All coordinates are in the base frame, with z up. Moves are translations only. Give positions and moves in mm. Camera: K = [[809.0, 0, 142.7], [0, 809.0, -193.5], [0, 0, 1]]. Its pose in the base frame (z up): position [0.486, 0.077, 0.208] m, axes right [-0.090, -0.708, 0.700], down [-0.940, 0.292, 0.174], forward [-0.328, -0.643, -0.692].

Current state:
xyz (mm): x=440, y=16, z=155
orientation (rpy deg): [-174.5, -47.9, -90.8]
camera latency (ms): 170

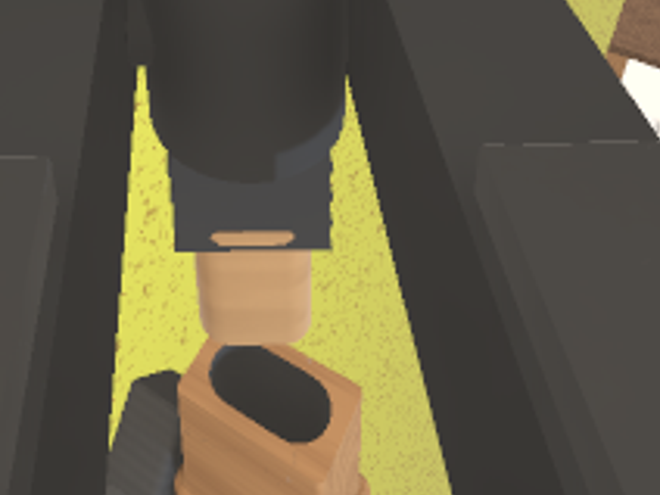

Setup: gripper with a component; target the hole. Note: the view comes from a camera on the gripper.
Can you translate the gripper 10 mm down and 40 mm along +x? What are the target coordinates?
x=480, y=16, z=145
